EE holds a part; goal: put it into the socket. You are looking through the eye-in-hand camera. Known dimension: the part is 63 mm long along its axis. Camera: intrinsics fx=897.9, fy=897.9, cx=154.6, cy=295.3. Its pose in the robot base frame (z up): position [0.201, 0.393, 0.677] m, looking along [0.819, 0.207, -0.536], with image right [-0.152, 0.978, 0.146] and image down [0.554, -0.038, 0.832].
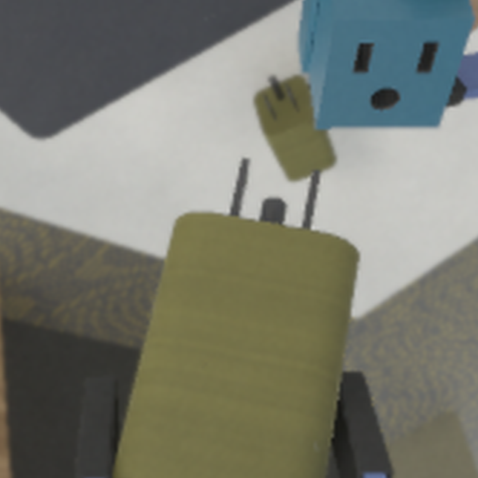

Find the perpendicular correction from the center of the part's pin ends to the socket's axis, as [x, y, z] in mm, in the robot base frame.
[-4.2, 24.0, 3.9]
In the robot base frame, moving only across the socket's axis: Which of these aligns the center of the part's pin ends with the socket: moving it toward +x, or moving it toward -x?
-x
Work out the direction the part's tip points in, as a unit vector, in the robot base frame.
[-0.23, 0.33, -0.92]
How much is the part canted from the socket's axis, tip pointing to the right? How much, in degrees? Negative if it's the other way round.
15
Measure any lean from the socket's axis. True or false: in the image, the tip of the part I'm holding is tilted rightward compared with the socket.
True
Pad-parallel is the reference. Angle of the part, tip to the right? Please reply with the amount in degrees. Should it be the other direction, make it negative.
14
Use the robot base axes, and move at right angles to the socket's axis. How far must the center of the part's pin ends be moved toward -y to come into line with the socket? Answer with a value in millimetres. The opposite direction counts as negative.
-24.0
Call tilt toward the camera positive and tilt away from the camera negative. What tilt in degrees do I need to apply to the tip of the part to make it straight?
-8°
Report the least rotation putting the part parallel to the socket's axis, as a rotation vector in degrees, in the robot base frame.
[-10, -13, -2]
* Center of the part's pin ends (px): (277, 186)
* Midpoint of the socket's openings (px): (390, 77)
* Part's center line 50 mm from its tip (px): (225, 445)
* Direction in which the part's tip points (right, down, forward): [0.22, -0.90, 0.37]
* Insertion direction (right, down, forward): [0.01, -0.83, 0.56]
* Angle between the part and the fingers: 35°
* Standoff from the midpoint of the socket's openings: 29.1 mm
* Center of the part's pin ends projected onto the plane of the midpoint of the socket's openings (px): (268, 78)
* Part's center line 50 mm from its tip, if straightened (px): (298, 431)
